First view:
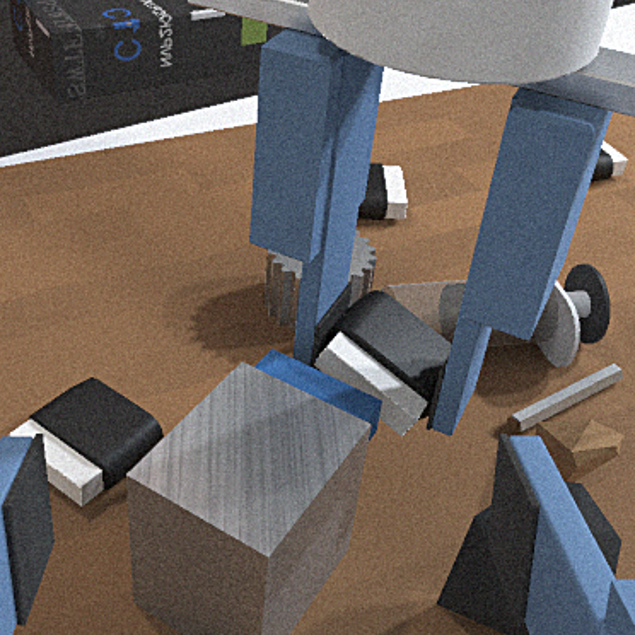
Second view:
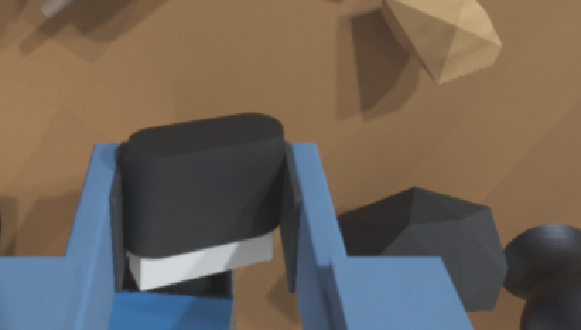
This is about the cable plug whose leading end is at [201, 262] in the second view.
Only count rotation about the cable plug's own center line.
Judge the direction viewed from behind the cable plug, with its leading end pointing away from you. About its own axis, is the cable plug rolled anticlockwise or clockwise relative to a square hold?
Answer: anticlockwise
